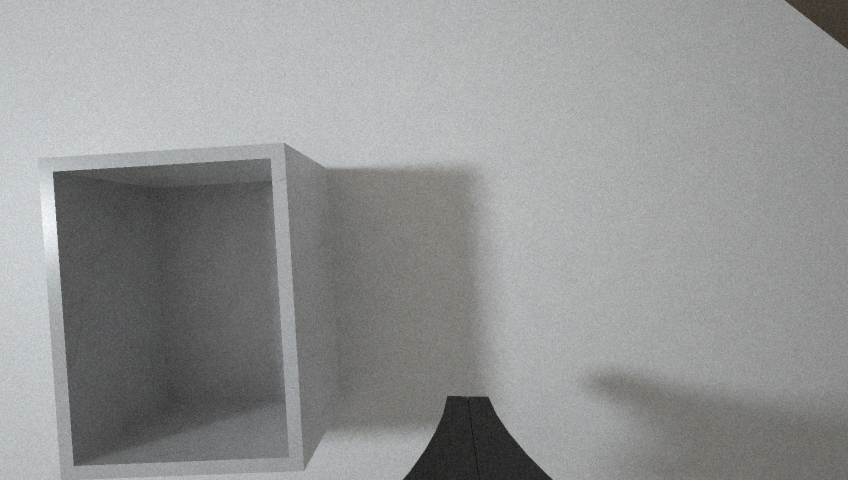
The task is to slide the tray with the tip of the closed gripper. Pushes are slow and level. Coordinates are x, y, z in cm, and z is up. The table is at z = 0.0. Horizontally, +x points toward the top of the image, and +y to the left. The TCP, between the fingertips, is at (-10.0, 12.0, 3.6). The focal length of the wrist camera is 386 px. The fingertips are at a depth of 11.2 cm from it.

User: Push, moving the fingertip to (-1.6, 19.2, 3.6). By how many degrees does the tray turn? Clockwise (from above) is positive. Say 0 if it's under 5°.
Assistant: -23

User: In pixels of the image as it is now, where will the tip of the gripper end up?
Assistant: (220, 113)

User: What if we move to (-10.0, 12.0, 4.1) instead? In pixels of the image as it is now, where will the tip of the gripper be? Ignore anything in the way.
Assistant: (468, 412)
